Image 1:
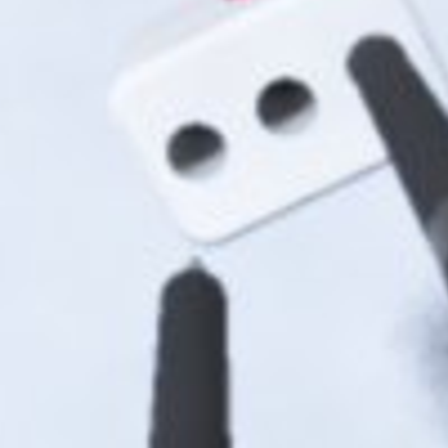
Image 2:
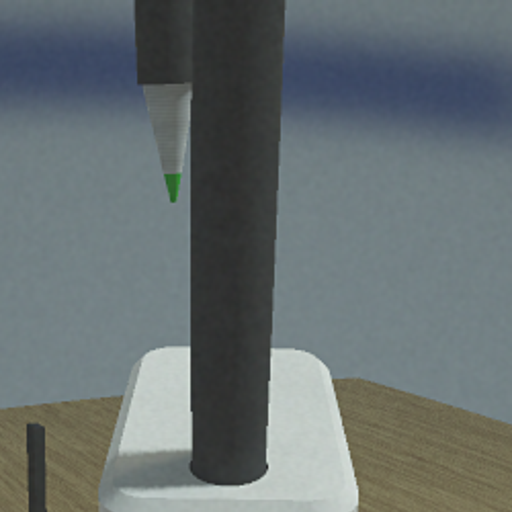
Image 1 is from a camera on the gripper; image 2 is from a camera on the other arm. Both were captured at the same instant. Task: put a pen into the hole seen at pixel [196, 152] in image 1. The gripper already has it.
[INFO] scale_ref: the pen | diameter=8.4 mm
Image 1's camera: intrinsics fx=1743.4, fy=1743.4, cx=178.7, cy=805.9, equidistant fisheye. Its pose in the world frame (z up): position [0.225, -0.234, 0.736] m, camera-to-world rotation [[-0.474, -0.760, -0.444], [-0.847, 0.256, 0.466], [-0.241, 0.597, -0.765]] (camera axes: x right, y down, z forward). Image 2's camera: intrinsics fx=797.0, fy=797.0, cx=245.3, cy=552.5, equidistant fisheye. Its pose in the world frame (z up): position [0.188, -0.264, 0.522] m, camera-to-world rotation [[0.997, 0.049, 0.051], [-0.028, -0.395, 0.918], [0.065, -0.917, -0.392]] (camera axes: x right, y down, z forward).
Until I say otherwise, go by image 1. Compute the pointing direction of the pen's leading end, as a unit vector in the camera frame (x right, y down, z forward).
[0.01, -0.59, 0.81]
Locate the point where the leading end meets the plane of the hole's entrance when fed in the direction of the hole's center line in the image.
(195, 215)
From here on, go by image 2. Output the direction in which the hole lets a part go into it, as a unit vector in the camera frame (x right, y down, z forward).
[-0.03, 0.80, 0.60]
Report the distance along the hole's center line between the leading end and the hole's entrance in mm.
23.0 mm
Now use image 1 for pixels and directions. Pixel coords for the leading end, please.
(194, 258)
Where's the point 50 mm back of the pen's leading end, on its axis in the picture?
(191, 406)
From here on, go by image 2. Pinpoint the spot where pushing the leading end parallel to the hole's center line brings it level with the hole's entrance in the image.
(175, 353)
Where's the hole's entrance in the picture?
(230, 365)
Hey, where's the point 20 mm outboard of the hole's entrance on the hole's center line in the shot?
(233, 230)
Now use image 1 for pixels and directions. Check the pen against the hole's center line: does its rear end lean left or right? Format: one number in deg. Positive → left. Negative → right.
0
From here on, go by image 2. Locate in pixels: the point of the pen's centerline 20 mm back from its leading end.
(168, 59)
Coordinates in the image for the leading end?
(173, 201)
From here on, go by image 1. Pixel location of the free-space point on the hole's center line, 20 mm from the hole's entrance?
(195, 183)
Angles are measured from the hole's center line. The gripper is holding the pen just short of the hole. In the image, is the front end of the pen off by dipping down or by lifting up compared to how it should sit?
up
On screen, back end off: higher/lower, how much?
Lower, 3°
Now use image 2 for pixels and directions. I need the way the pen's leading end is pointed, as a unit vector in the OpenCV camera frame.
[0.01, 0.81, 0.58]
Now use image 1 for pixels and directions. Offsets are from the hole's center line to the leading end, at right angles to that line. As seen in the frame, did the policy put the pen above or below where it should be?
Below
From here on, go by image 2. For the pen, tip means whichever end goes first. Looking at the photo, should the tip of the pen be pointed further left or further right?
It should be pointed further left.
